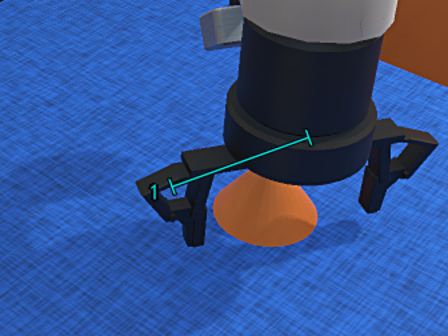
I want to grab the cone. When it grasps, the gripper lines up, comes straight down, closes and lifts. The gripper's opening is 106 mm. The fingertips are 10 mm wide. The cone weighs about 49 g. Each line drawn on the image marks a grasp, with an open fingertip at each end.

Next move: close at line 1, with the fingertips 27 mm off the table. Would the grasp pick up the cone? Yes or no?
No
